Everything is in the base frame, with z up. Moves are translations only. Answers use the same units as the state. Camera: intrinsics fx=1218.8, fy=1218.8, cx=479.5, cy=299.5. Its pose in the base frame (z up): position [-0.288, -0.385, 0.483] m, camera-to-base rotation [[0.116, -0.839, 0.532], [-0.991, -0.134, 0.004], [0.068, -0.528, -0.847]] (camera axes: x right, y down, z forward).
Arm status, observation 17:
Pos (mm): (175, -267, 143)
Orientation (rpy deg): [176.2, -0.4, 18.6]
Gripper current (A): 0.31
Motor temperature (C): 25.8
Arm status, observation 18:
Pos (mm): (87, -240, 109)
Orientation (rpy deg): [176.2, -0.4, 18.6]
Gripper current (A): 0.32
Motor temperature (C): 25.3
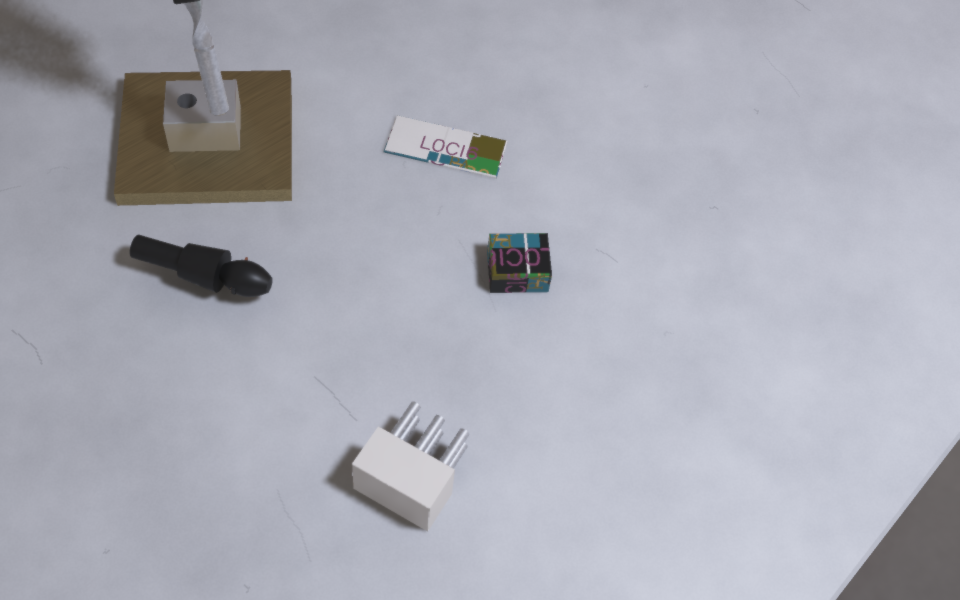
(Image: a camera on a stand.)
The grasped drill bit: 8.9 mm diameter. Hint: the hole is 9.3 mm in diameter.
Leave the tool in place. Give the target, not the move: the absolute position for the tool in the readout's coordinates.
(87, -240, 109)
